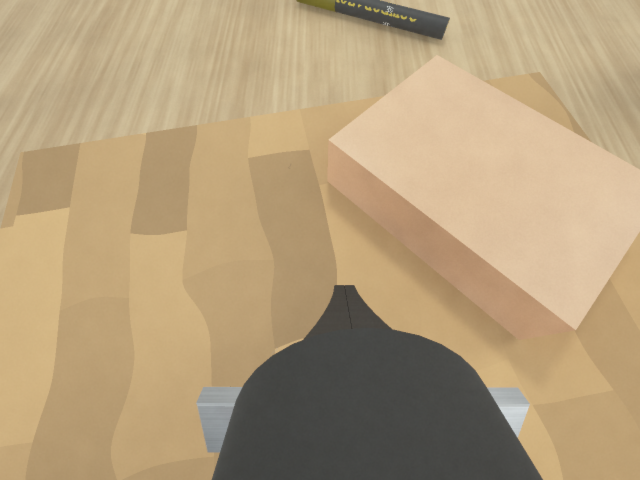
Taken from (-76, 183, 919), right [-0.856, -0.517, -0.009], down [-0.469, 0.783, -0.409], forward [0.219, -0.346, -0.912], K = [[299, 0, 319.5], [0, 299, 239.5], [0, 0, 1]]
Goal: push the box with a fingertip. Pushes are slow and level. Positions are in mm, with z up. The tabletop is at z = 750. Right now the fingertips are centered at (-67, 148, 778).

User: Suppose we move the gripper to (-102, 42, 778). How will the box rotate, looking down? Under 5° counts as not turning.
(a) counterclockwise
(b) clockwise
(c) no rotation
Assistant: c

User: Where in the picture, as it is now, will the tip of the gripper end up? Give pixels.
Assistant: (488, 168)
